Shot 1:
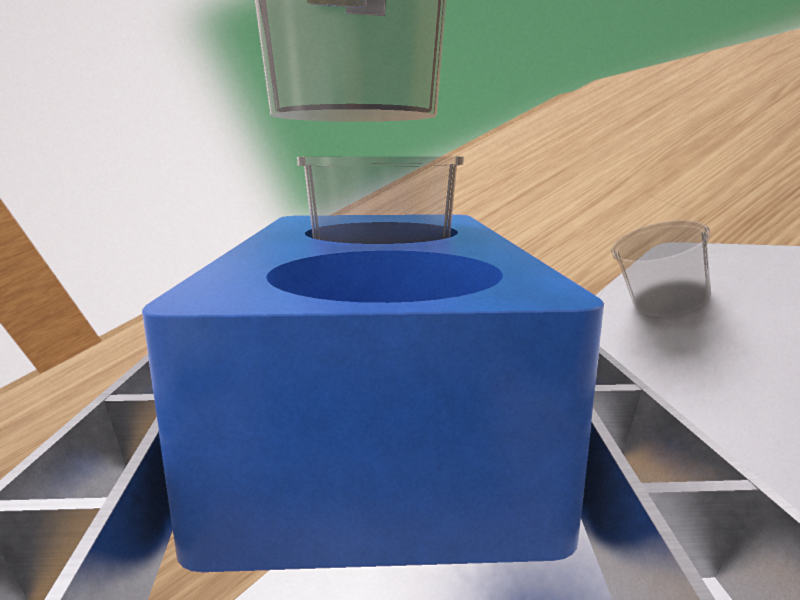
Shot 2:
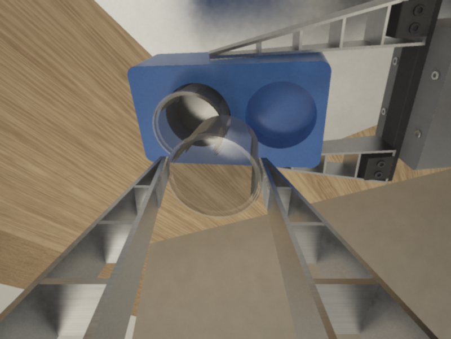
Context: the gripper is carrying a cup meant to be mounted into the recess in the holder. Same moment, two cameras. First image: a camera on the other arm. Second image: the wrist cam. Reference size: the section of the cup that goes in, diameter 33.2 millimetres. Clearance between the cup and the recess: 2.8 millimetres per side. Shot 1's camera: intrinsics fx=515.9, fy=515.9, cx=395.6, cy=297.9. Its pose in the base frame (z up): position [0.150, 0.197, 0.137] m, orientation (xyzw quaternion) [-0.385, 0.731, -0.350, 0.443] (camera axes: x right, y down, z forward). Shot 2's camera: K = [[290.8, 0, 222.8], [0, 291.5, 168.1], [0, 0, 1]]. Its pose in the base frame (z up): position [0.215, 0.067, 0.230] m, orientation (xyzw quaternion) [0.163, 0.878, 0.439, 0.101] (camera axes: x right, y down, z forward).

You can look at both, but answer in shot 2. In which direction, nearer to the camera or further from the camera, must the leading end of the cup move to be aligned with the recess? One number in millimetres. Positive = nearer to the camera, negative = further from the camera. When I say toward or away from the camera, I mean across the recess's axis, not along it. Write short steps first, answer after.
Shot 2: leading end at (225, 146), recess at (280, 117)
Shot 1: leading end at (354, 116), recess at (385, 271)
Let g be the gap along the axis, d the offset away from shot 2's camera, and s the offset to the right in shot 2
s ≈ -24.6 mm
In shot 2 it looks 14.8 mm out along the axis: 0.36 g + 0.91 d + 0.19 s = 14.8
In shot 1 it looks 31.4 mm out along the axis: 0.98 g + 0.04 d - 0.21 s = 31.4
Solving: g = 26.3 mm, d = 11.0 mm
Answer: 11.0

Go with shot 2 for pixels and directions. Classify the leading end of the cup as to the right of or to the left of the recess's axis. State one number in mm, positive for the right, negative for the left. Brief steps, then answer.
Leading end at (225, 146), recess at (280, 117)
Gap along the axis ≈ 26.4 mm
Pushed straight in, it lands at (233, 125)
Its miss has a component of 43.8 px to the left
Scale that way ≈ 1.78 px/mm
Offset = 43.8 / 1.78 = 24.6 mm
Answer: -24.6

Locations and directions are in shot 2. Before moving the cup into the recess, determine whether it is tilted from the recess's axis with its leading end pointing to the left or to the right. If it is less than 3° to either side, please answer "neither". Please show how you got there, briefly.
Leading end at (225, 146)
30 mm back along its center line: (212, 179)
If it were straight, that would be at (212, 179)
The difference has a component of 0.0 px to the right
At about 2.4 px/mm, that's 0.0 / 2.4 = 0.0 mm
Its back end leans asin(0.0 / 30) = 0° that way
Answer: neither
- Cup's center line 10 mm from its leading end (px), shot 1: (353, 62)
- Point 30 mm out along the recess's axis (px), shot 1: (383, 78)
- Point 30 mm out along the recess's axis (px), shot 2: (279, 140)
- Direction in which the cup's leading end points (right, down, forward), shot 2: [0.18, -0.52, 0.84]
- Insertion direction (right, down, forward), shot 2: [0.18, -0.52, 0.84]
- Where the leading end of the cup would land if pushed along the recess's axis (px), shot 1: (357, 245)
